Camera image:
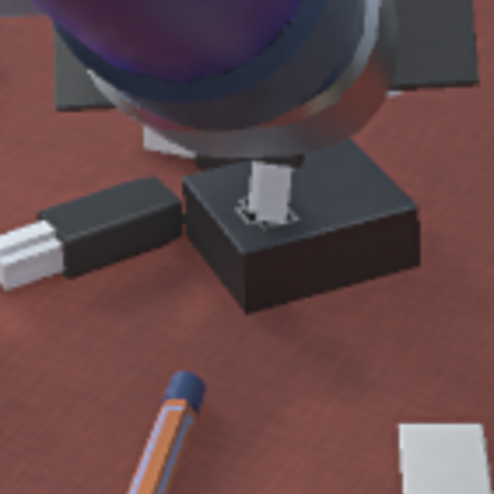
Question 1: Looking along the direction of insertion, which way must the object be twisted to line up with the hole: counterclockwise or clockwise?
counterclockwise

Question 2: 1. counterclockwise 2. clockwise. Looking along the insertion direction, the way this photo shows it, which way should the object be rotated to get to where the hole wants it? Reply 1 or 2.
1

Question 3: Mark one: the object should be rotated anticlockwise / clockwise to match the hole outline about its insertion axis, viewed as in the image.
anticlockwise

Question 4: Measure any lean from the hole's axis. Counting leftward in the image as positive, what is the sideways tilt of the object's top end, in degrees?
-8.7°

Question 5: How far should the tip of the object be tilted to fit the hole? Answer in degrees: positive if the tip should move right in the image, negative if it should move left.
+8.7°
